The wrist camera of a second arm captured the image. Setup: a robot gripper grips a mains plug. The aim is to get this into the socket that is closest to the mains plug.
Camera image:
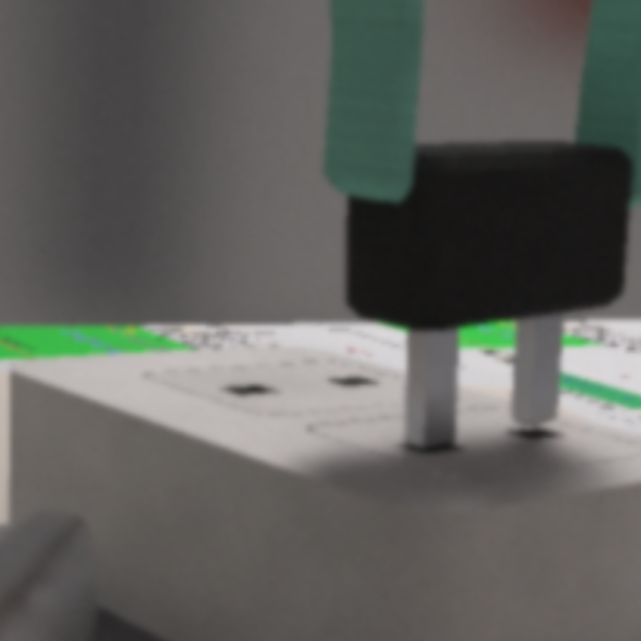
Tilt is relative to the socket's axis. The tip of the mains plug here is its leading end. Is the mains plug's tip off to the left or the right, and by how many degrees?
The right, 2.8°

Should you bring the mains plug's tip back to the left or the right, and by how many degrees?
The left, 2.8°

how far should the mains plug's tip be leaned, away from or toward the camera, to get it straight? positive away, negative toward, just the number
-2.8°

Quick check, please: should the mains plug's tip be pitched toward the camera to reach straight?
Yes

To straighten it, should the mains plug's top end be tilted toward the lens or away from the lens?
Away from the lens, 2.8 degrees.
